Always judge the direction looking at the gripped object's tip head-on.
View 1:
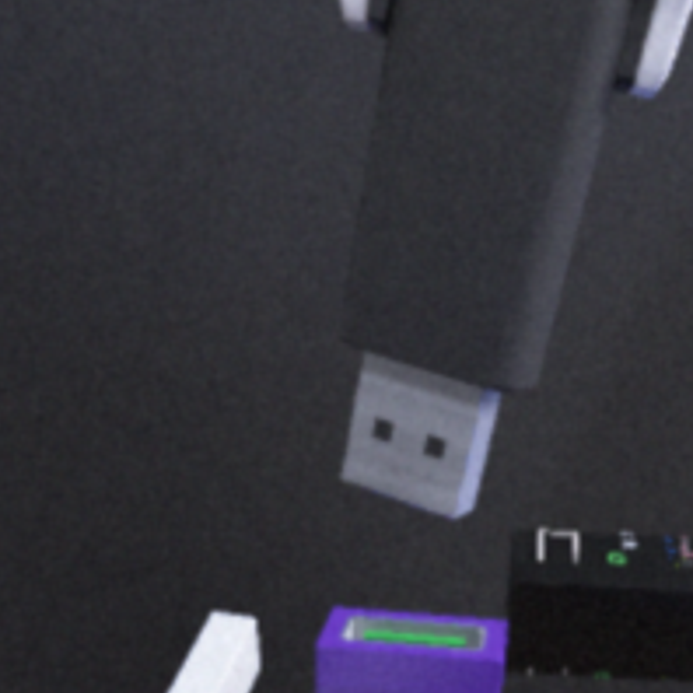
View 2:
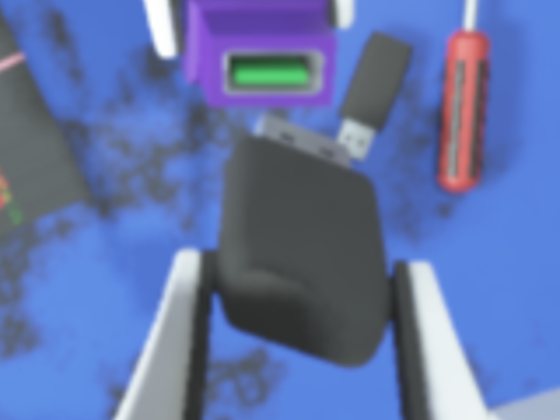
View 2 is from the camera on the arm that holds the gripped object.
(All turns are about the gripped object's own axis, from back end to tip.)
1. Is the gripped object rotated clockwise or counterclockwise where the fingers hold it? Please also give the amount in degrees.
19 degrees counterclockwise
